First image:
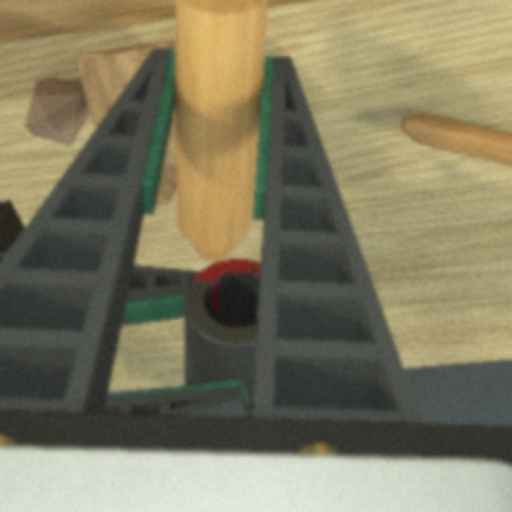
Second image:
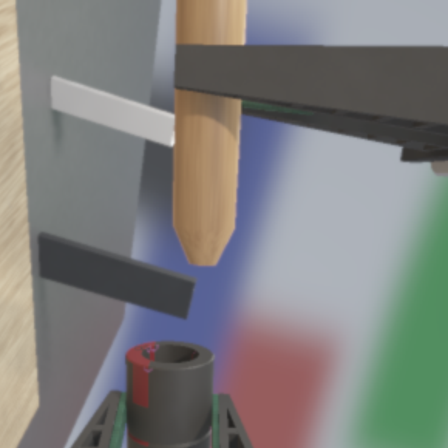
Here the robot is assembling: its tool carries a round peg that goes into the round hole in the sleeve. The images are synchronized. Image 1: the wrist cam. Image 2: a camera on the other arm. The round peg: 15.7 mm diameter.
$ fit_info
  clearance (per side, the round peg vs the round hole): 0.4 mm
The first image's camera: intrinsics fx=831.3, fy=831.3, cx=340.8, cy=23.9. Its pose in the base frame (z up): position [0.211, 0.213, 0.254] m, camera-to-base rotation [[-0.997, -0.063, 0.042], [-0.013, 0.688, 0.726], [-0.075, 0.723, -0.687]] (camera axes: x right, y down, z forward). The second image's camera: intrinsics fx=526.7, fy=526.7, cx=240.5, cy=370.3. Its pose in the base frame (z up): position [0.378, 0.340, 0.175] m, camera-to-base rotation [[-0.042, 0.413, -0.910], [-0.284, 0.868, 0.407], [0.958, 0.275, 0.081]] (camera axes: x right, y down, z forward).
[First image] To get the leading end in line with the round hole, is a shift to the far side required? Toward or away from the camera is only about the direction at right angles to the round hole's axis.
yes
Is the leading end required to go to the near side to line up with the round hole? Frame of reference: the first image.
no
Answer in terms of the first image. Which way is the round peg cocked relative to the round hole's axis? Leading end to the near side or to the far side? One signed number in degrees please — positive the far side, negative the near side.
0
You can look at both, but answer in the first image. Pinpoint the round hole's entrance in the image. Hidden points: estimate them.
[238, 298]
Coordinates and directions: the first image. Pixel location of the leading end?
[214, 248]
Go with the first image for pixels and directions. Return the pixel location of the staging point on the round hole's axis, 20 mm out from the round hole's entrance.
[241, 241]
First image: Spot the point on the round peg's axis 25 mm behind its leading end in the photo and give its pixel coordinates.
[216, 161]
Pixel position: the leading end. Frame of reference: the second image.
[202, 263]
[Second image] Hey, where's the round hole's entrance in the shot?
[170, 353]
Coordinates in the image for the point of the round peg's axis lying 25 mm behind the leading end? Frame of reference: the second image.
[206, 160]
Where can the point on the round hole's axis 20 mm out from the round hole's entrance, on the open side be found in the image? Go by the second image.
[171, 284]
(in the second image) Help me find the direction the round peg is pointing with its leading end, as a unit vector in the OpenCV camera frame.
[-0.06, 0.94, 0.35]
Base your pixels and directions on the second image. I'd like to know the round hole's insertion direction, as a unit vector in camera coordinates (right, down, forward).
[-0.06, 0.94, 0.35]
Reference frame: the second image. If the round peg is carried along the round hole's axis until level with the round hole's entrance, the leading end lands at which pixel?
[199, 360]
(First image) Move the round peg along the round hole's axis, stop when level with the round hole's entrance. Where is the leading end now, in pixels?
[212, 327]
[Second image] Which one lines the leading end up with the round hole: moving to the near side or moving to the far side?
far side
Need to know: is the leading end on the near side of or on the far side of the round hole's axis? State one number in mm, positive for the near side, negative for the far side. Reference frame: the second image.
6
